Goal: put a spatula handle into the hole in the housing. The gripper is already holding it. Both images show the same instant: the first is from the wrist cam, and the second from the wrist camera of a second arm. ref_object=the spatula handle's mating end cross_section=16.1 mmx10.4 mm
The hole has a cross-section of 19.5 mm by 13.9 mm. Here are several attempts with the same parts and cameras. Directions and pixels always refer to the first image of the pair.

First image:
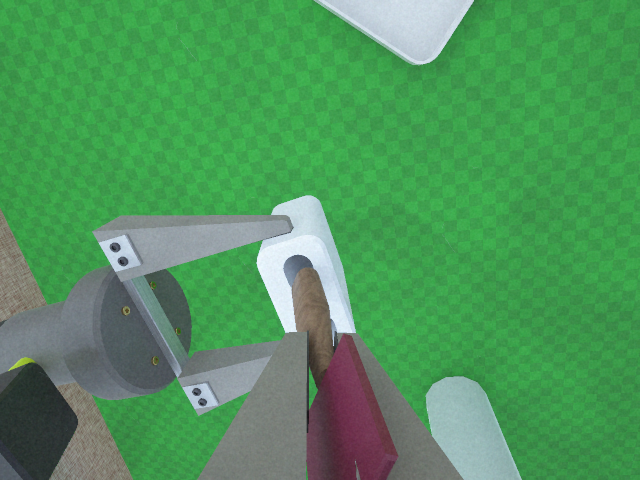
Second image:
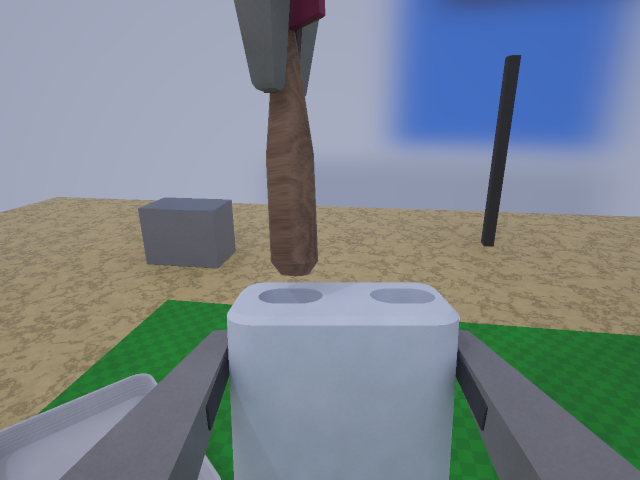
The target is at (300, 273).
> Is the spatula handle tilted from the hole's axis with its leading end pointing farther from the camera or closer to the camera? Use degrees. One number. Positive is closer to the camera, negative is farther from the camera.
-4.5
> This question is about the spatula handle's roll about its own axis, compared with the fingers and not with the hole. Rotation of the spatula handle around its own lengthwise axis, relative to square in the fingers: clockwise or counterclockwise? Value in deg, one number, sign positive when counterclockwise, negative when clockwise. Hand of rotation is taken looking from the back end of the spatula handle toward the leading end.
-19.9
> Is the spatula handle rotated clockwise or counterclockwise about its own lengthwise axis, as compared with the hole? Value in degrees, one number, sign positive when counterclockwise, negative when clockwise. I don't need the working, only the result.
-40.7
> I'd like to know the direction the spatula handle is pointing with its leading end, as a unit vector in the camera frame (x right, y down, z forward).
[-0.13, -0.26, 0.96]
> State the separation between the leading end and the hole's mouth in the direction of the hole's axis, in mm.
6.3 mm

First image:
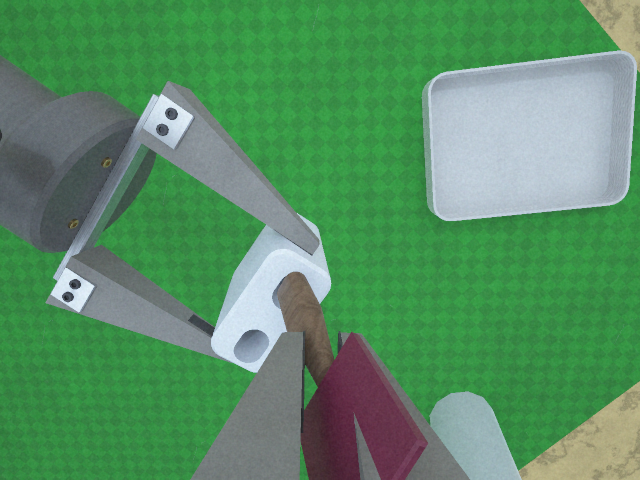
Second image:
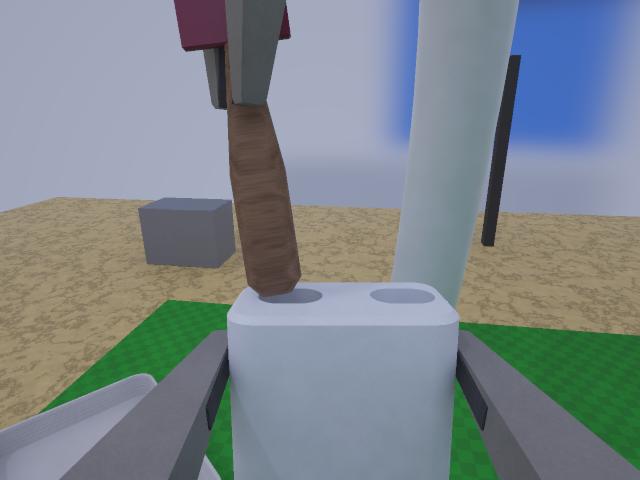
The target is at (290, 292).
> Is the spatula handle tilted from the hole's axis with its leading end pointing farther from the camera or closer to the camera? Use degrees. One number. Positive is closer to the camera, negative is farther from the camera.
-4.6
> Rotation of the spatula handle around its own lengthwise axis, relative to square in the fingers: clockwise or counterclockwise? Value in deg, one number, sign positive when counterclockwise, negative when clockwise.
-28.7
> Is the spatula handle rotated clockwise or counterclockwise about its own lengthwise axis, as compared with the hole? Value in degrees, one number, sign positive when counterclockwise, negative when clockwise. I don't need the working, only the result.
+3.5
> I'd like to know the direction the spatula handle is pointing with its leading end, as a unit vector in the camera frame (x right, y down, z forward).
[-0.22, -0.23, 0.95]
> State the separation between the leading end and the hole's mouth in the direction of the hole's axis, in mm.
1.7 mm

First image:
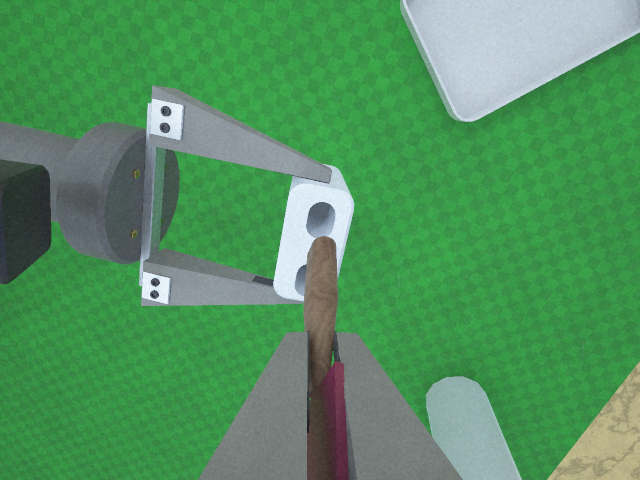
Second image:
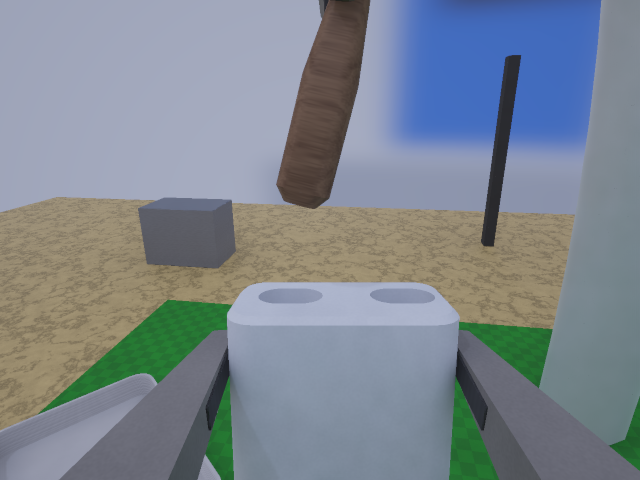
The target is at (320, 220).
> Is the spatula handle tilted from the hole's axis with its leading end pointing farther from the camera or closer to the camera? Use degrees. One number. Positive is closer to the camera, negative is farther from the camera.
+14.0
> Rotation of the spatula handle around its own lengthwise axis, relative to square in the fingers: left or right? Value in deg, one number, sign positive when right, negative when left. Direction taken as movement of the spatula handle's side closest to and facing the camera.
+18.8
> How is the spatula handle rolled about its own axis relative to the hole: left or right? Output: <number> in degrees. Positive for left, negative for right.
-9.9
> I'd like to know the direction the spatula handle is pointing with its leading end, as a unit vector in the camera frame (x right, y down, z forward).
[0.01, -0.55, 0.83]
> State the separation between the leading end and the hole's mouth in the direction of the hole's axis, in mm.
27.7 mm

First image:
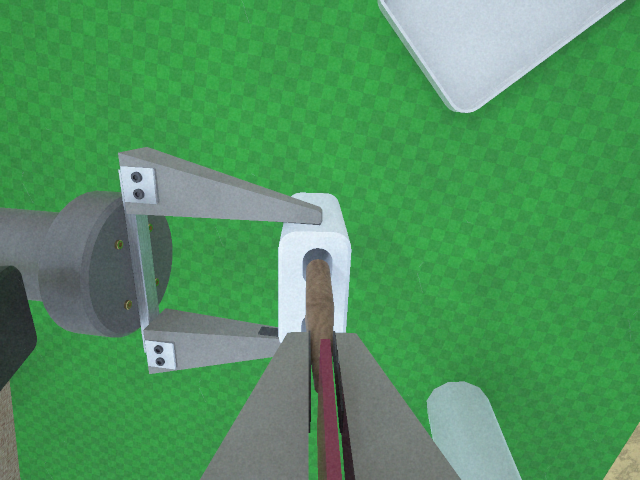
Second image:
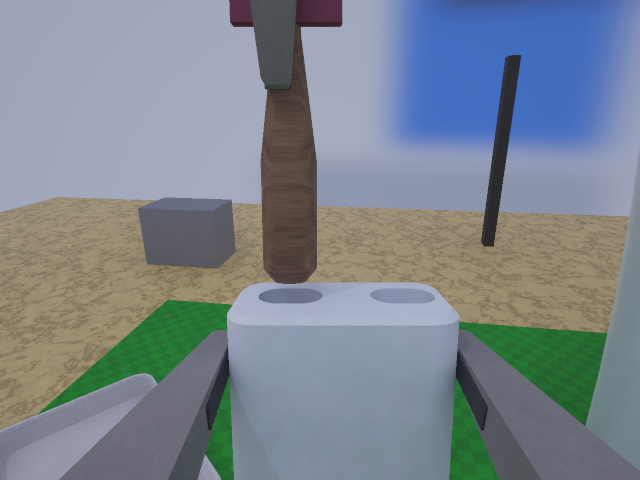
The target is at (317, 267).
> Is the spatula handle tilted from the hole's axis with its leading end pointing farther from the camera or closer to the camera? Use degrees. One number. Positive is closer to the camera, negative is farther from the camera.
0.0
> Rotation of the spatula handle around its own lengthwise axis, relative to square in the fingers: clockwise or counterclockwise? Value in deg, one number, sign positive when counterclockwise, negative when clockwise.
0.0
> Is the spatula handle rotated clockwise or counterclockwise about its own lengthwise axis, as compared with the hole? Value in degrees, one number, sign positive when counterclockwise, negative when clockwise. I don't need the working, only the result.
0.0
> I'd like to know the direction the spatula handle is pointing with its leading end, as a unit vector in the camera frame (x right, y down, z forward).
[-0.03, -0.34, 0.94]
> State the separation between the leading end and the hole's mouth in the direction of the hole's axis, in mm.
4.7 mm

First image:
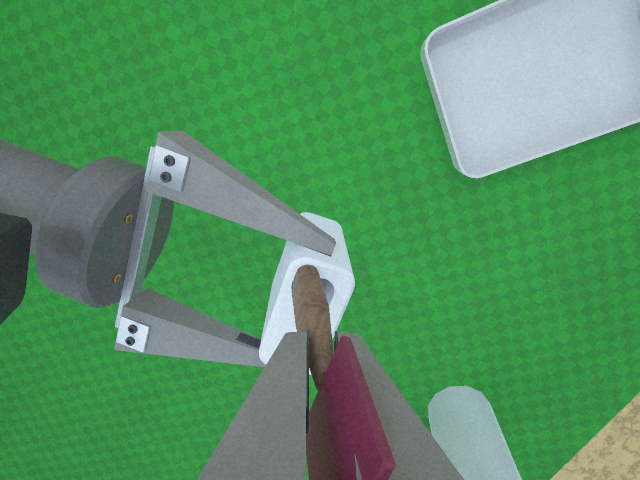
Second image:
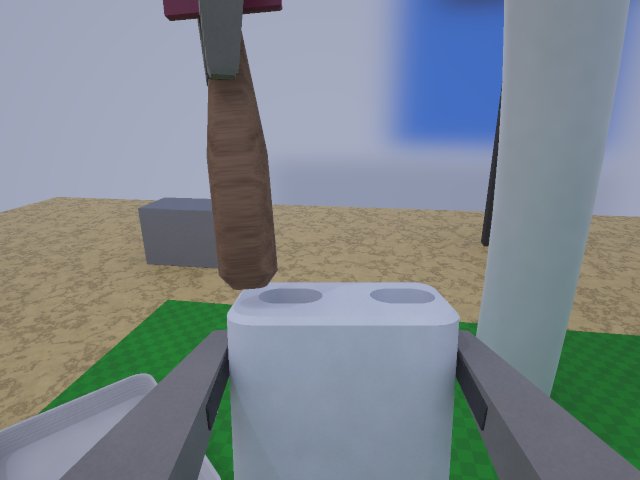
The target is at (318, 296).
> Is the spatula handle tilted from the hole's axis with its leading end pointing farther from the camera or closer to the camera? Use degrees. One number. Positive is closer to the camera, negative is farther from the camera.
-2.7
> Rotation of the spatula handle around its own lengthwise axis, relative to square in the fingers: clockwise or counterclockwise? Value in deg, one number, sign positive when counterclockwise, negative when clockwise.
-18.6
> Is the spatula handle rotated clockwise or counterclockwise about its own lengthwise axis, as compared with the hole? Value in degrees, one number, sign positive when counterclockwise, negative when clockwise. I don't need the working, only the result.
-1.5
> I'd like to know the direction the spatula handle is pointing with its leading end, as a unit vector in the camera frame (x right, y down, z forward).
[-0.13, -0.29, 0.95]
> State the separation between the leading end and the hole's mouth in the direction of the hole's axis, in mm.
6.2 mm
